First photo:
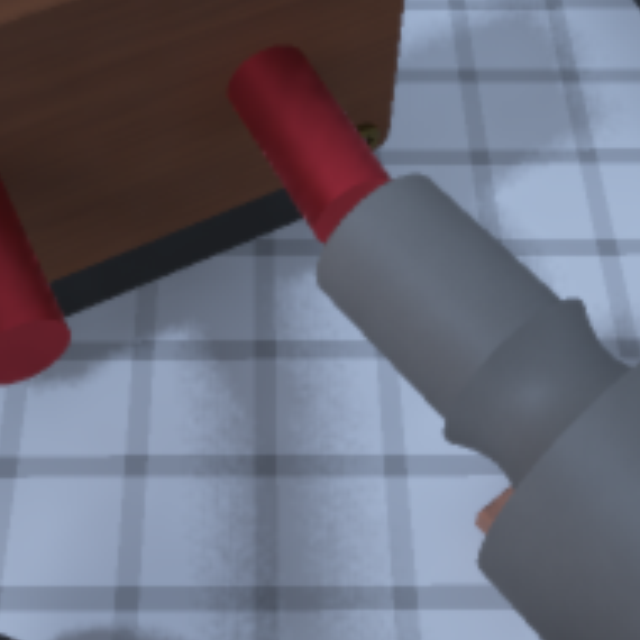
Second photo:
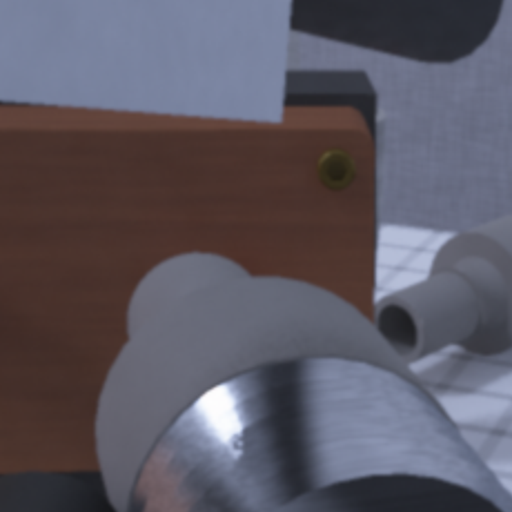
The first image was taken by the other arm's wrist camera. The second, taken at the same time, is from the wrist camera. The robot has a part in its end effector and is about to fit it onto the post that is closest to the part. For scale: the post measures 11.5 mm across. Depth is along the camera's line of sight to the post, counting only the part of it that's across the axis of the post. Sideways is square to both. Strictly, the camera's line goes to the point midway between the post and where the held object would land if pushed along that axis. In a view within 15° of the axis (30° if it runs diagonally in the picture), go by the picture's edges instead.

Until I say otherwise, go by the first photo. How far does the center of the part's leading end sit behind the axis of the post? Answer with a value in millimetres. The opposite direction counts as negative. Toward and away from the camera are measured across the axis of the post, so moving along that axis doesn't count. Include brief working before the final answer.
The first photo: leading end at (374, 233), post at (356, 212)
The second photo: leading end at (198, 322), post at (236, 374)
Let g be the gap along the axis, d the offset away from the first photo's camera, and s the offset to the right in the first photo
s ≈ 0.3 mm
In the first photo it looks 2.9 mm out along the axis: 0.87 g + 0.49 d = 2.9
In the second photo it looks -6.1 mm out along the axis: 0.39 g + 0.84 d - 0.37 s = -6.1
Solving: g = 10.0 mm, d = -11.7 mm
=> -11.7
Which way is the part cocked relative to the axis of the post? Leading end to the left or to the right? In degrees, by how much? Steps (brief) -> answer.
Leading end at (374, 233)
30 mm back along its center line: (580, 435)
If it were straight, that would be at (532, 469)
The difference has a component of 59.0 px to the right
At about 10.53 px/mm, that's 59.0 / 10.53 = 5.6 mm
Its rear end leans asin(5.6 / 30) = 11° that way, so its leading end points to the left
=> left, 11°
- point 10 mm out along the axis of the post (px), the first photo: (399, 275)
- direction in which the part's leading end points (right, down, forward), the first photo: [-0.61, -0.58, 0.54]
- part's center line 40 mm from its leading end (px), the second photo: (274, 465)
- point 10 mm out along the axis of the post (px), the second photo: (237, 406)
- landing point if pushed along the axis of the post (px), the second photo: (199, 293)
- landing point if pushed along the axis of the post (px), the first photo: (331, 168)
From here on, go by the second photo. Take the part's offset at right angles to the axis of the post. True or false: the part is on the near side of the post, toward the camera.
True
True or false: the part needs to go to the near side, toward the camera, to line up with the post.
False
